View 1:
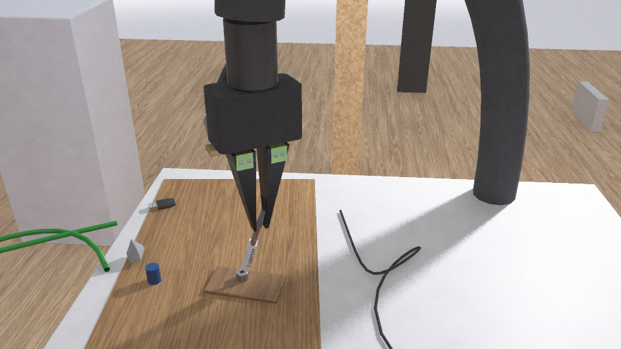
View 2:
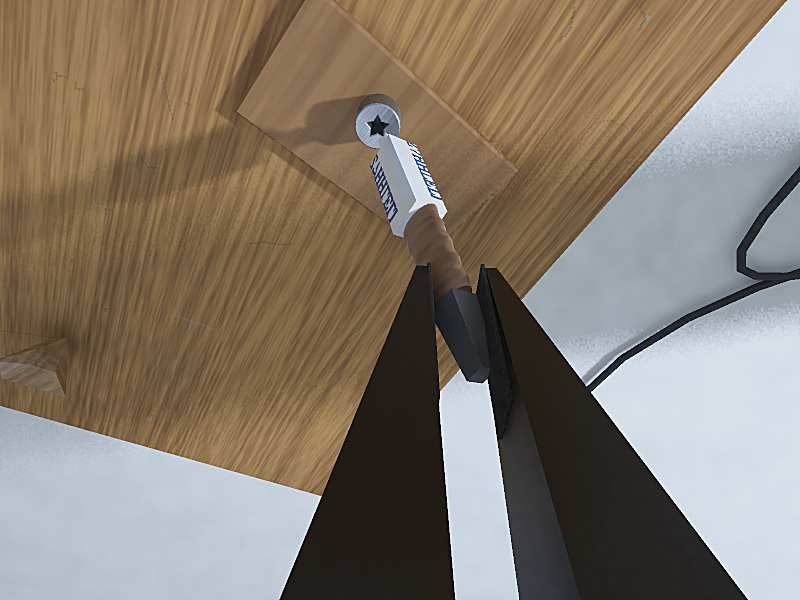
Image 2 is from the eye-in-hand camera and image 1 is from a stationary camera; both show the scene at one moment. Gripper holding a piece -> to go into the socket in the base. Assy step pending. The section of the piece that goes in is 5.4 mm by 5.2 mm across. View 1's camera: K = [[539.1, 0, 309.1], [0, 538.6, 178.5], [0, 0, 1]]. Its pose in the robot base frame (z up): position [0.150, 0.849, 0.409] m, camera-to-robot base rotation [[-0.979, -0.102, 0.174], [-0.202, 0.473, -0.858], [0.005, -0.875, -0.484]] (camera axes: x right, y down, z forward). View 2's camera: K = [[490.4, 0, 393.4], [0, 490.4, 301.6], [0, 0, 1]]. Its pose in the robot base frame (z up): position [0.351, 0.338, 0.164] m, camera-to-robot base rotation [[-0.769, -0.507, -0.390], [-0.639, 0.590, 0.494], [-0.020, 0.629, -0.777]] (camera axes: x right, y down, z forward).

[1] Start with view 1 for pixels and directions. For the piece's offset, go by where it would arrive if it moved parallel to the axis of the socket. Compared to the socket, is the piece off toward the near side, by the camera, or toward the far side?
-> Toward the near side, 0.8 mm.
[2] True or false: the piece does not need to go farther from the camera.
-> False
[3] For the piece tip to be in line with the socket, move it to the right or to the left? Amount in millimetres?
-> 3.3 mm left
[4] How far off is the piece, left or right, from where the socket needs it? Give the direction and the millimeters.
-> 3.3 mm right
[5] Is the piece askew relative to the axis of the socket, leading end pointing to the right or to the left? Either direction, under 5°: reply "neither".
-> Left
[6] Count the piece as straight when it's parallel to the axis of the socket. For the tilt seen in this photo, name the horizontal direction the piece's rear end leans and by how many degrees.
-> Right, 17°
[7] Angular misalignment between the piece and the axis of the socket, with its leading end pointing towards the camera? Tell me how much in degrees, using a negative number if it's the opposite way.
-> -5
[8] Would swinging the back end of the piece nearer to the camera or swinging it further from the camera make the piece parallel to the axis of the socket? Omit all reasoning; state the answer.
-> Further
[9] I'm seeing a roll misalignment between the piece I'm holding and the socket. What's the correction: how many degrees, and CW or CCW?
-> 11° CW
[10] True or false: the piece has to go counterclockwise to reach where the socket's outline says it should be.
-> False.
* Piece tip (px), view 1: x=244, y=268
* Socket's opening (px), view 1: x=242, y=271
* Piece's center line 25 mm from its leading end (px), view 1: x=250, y=252
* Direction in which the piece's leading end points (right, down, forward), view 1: [-0.30, 0.82, 0.49]
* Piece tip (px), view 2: x=386, y=139
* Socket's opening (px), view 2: x=377, y=127
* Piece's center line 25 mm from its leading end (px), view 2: x=406, y=189
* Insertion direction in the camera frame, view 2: [0.02, -0.63, 0.78]
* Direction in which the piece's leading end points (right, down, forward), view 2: [-0.22, -0.74, 0.64]
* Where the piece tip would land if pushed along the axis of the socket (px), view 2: x=386, y=133
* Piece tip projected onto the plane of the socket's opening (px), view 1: x=244, y=271
